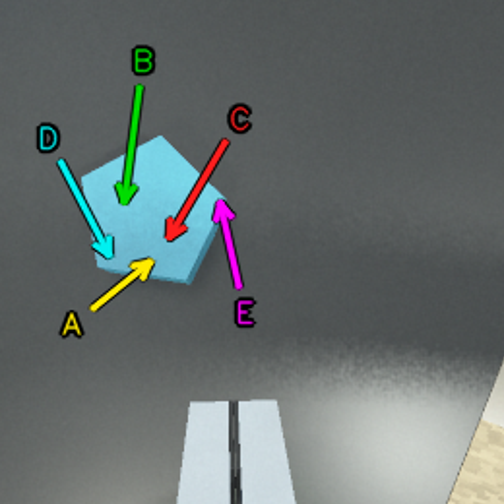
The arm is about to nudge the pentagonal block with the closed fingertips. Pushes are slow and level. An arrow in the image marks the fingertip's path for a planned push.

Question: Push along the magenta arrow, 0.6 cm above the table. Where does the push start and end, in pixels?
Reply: From [238, 286] to [220, 203]

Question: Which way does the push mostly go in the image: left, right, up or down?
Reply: up

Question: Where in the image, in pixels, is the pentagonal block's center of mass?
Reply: [154, 217]

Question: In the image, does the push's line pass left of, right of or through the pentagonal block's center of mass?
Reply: Right of it

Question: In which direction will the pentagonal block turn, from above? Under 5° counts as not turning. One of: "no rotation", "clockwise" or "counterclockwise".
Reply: counterclockwise
